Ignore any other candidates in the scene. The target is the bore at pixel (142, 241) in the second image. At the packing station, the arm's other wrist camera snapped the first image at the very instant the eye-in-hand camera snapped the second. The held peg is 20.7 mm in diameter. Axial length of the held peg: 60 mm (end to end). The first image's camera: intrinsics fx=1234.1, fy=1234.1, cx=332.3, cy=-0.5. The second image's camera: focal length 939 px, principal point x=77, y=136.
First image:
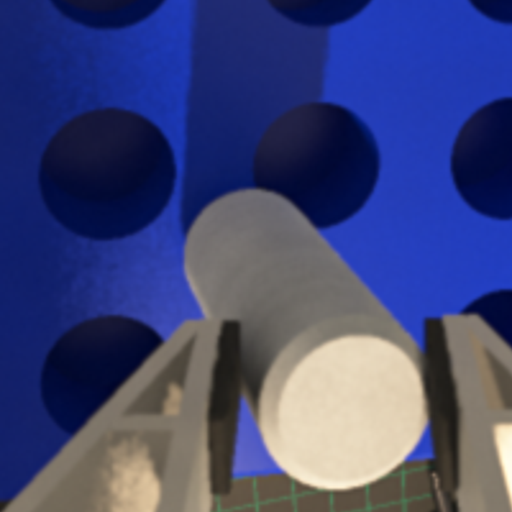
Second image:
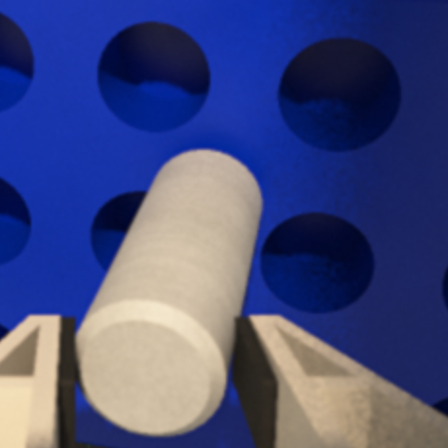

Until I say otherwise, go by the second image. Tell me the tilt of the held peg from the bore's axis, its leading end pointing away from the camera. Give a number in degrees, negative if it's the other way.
-1

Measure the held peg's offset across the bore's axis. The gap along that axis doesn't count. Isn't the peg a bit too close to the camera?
Yes

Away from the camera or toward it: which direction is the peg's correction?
Away from the camera.

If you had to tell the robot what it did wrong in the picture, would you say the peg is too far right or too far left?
I'd say it's too far right.

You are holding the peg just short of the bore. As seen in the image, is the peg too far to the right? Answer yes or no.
Yes
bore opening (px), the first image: x=317, y=166
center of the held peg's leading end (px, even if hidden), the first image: x=246, y=250
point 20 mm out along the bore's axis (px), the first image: x=347, y=200
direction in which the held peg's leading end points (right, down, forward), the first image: [-0.27, -0.11, 0.96]
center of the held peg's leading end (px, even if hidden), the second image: x=206, y=198
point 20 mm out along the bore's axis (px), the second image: x=124, y=288
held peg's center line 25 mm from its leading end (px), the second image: x=186, y=257
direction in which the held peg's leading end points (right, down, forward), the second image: [0.26, -0.33, 0.91]
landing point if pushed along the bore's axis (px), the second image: x=208, y=191
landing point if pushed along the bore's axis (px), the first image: x=242, y=243

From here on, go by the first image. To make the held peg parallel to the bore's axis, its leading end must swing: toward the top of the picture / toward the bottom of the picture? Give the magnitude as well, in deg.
up, 1 deg

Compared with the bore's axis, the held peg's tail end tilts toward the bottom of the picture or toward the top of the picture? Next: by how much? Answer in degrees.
up, 1 deg
